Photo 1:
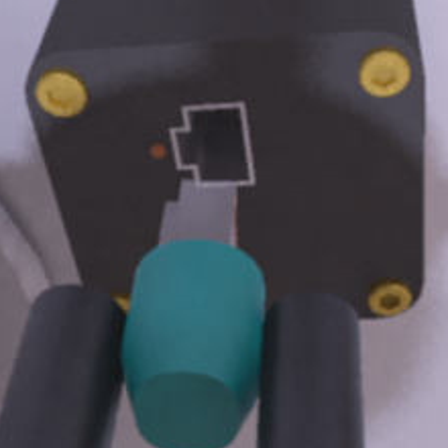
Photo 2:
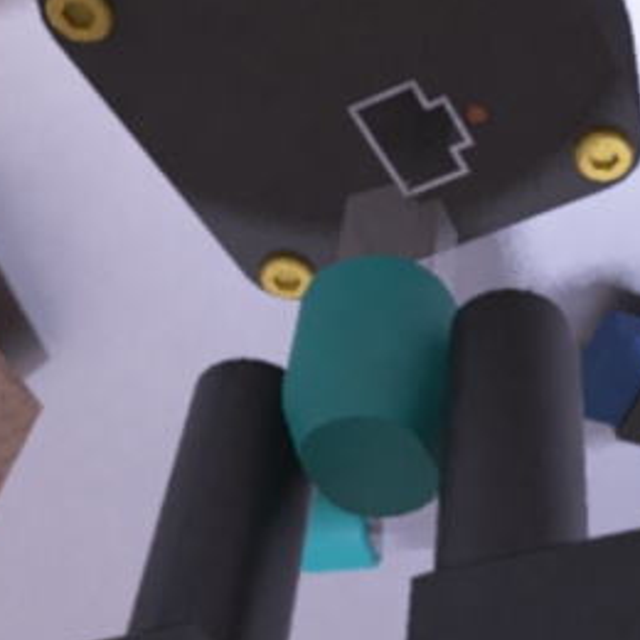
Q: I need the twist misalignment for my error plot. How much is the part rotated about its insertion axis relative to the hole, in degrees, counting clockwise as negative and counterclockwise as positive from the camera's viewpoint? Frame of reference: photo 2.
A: -6°
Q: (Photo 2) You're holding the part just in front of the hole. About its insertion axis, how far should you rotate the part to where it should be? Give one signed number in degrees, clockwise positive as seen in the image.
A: -6°
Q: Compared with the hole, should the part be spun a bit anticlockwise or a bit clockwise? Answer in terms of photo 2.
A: anticlockwise
